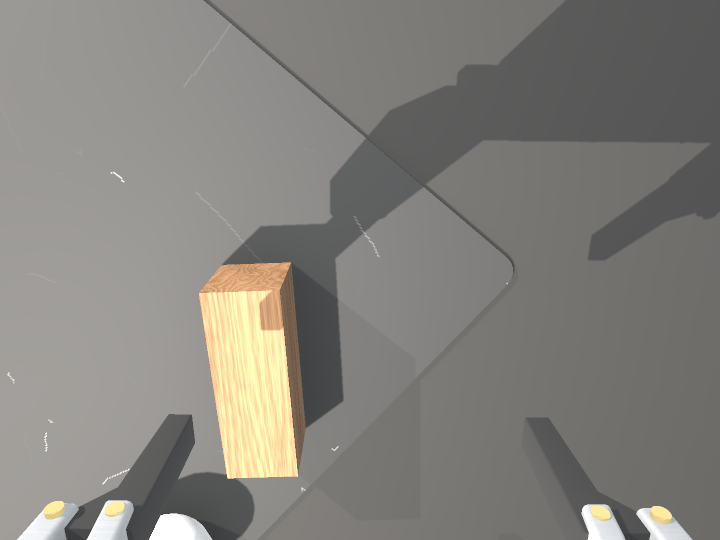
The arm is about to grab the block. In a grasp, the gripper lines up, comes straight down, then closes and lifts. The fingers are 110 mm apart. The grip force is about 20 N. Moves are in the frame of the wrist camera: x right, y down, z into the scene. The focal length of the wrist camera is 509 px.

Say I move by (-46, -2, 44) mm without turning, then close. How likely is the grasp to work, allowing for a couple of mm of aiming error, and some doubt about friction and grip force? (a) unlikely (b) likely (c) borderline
c

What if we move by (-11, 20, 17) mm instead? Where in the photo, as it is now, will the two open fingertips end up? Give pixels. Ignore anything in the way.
(177, 469) and (477, 472)

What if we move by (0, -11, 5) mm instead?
(198, 392) and (518, 395)

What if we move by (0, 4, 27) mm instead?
(216, 416) and (500, 419)

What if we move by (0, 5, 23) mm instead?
(213, 424) and (503, 427)

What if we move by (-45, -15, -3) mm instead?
(53, 385) and (388, 388)

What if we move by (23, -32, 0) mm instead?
(261, 334) and (590, 337)
